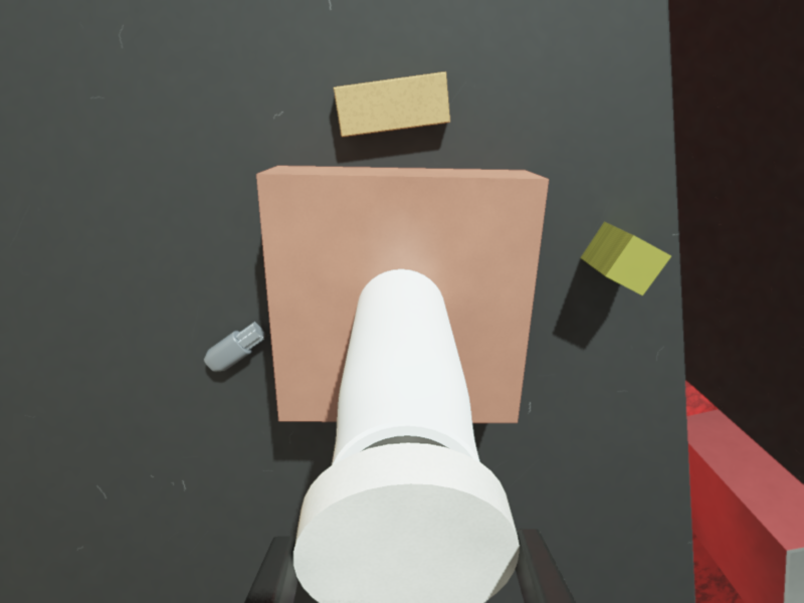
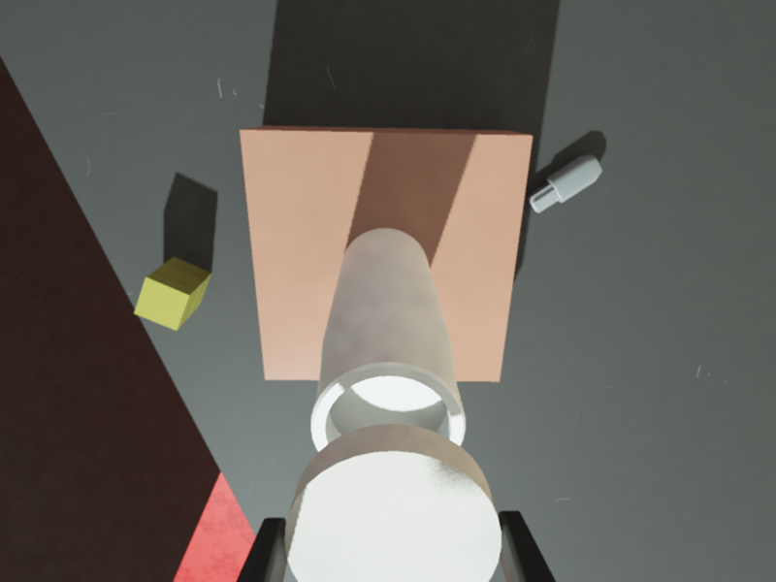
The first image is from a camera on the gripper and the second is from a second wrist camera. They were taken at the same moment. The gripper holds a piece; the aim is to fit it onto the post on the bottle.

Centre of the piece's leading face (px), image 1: (405, 518)
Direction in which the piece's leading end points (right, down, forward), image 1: [-0.04, -0.47, 0.88]
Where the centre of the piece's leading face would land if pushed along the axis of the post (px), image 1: (403, 463)
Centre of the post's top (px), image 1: (406, 487)
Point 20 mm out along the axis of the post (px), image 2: (389, 483)
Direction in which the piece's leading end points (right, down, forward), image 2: [0.01, -0.27, 0.96]
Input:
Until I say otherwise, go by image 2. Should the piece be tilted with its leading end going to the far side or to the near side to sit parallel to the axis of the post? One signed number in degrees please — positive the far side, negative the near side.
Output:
-7.0
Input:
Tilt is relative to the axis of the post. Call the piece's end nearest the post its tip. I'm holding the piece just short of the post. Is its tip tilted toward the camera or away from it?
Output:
Away from the camera.
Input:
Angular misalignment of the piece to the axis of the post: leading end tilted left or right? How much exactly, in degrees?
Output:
1.2° right
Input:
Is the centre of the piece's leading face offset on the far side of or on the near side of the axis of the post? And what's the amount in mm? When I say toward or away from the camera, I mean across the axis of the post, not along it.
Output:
9.0 mm to the far side
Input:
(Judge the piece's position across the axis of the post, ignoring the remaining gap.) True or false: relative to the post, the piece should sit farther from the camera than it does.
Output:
False
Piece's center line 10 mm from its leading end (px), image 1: (406, 556)
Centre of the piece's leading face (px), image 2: (392, 509)
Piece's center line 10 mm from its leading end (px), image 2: (392, 540)
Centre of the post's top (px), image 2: (388, 430)
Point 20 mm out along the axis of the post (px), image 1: (408, 544)
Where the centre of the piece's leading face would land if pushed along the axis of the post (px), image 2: (391, 454)
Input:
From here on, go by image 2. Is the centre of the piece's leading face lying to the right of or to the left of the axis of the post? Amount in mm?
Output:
0.6 mm right
